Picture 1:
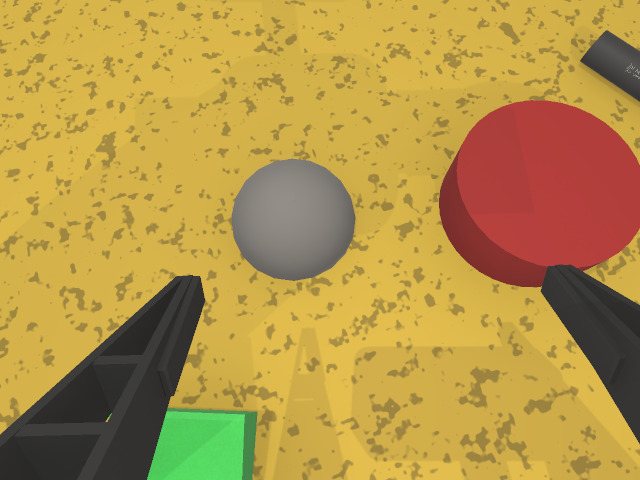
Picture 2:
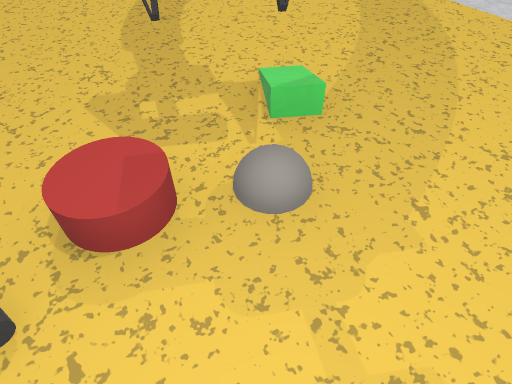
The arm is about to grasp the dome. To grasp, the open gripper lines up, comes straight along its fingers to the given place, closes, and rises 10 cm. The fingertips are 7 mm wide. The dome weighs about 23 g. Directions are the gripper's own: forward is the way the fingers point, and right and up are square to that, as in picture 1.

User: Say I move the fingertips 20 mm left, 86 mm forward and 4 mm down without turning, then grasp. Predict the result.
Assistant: The fingers miss it, and close on air.

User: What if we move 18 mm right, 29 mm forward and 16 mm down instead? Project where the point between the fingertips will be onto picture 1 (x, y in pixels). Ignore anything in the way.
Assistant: (424, 265)

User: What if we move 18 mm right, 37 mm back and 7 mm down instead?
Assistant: (530, 477)

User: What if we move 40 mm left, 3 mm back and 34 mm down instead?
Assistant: (202, 410)

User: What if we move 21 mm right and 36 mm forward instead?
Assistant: (436, 202)
